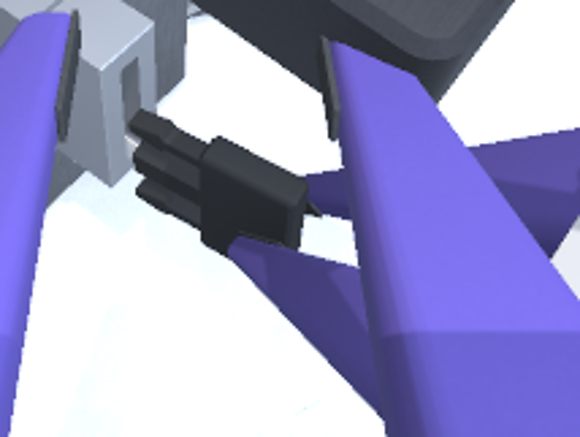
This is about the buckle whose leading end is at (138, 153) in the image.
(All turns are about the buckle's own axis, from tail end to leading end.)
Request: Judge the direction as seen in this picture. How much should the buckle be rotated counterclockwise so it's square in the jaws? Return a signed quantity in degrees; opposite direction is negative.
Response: 9
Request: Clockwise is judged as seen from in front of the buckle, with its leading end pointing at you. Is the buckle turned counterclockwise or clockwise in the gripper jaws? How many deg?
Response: 9° counterclockwise
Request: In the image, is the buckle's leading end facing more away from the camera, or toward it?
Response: Away
